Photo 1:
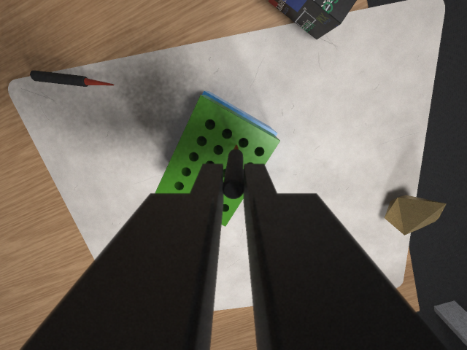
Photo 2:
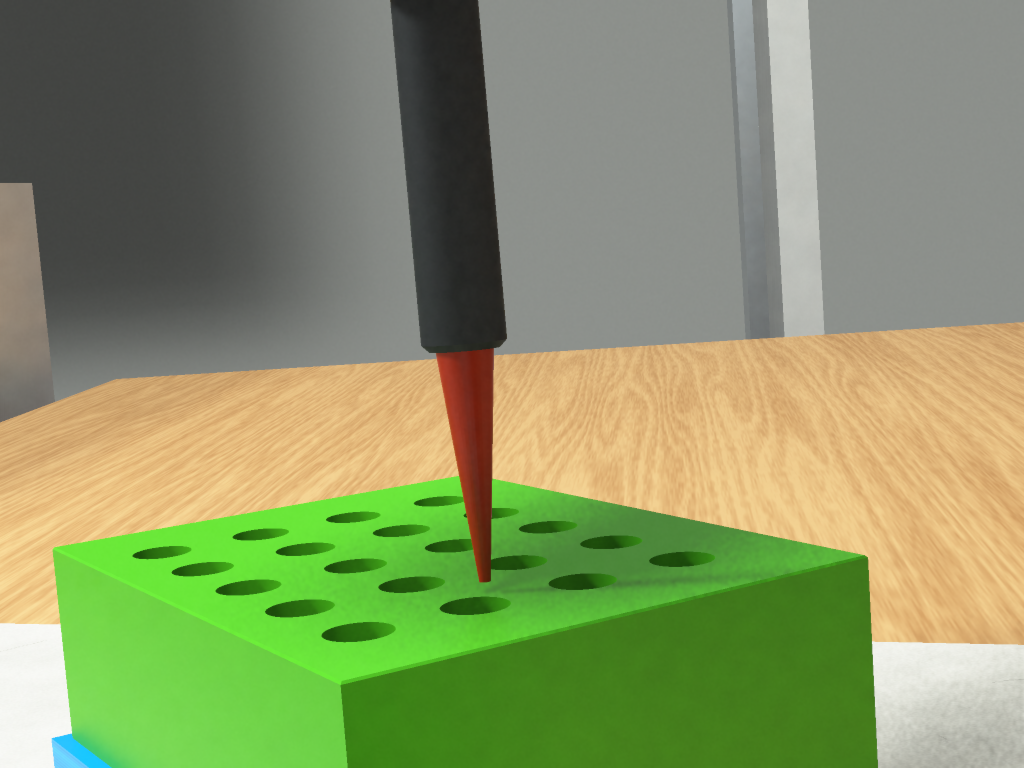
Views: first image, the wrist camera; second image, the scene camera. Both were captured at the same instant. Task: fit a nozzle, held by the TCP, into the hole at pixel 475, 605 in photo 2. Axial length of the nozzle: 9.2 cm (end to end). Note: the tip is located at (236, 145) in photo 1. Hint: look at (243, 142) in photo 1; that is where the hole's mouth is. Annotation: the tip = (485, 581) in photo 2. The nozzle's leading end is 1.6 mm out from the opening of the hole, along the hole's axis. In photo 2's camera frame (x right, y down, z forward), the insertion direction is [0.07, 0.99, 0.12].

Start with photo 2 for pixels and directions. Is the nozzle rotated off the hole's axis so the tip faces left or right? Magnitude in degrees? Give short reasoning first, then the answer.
Tip at (485, 581)
50 mm back along its center line: (453, 215)
If it were straight, that would be at (457, 215)
The difference has a component of 4.4 px left
At about 7.46 px/mm, that's 4.4 / 7.46 = 0.6 mm
Its rear end leans asin(0.6 / 50) = 1° that way, so its tip points right
Answer: Right, 1°
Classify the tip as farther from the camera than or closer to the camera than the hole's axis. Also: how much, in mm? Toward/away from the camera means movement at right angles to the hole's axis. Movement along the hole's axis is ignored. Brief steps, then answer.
Photo 2: tip at (485, 581), hole at (475, 605)
Photo 1: tip at (236, 145), hole at (243, 142)
Let g be the gap along the axis, d the offset away from photo 2's camera, and s the offset to the right in photo 2
s ≈ 1.6 mm
In photo 2 it looks 3.2 mm out along the axis: 0.97 g + 0.24 d = 3.2
In photo 1 it looks -6.8 mm across the axis (right is positive): -0.95 d - 0.32 s = -6.8
Solving: g = 1.7 mm, d = 6.6 mm
Answer: Farther, 6.6 mm
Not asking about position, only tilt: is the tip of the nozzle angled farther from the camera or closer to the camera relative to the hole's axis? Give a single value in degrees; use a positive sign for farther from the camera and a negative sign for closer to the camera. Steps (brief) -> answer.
If it were straight, the nozzle would be seen about 77° from end-on
It's seen about 79° from end-on
Its rear end leans 79 - 77 = 2° farther from the camera, so its tip points closer to the camera
Answer: -2
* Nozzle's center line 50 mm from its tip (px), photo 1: (235, 163)
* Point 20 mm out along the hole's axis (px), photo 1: (244, 147)
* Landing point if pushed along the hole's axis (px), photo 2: (485, 592)
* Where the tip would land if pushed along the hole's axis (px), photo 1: (236, 145)
